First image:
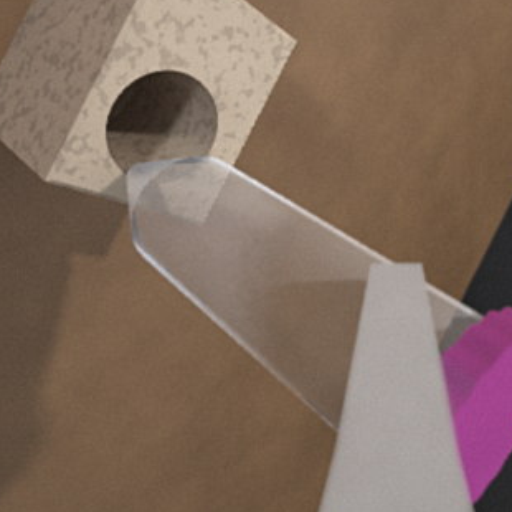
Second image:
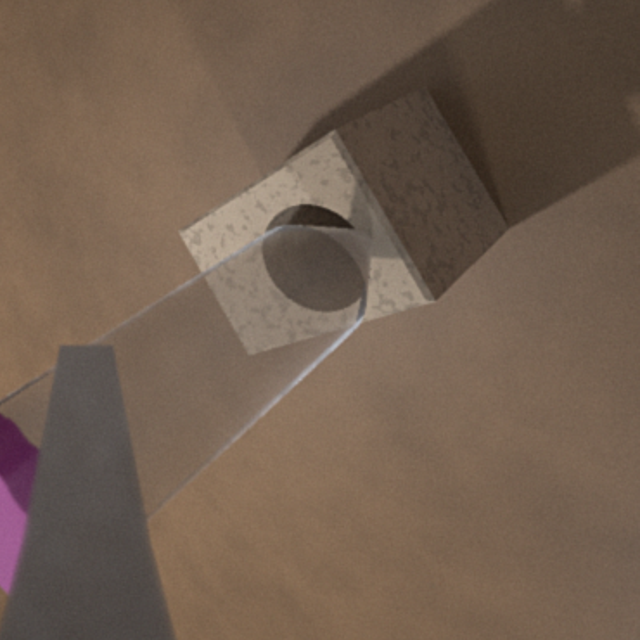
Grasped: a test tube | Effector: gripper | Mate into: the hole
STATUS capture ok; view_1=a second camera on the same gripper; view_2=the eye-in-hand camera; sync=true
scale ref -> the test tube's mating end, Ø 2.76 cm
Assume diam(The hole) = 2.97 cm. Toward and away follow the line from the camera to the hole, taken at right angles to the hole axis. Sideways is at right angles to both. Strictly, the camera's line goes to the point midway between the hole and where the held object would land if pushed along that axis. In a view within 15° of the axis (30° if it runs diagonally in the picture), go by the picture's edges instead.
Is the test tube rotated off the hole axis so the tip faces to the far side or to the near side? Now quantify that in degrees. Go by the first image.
1° to the far side

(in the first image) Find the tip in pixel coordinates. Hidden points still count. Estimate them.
(140, 175)

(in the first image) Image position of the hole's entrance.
(166, 128)

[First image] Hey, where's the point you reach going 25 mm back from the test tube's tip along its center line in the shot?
(192, 214)

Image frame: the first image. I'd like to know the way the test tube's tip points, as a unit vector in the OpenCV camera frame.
[-0.73, -0.39, 0.56]

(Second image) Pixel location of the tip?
(358, 243)

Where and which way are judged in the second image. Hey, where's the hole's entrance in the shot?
(312, 259)

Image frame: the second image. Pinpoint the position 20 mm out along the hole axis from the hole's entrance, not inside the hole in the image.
(268, 290)

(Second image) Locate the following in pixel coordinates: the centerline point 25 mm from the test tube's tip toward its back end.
(302, 285)

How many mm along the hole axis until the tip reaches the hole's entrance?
0 mm

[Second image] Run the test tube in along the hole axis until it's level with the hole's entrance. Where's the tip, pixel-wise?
(358, 242)

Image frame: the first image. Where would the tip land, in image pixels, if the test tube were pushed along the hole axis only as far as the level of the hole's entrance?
(139, 175)
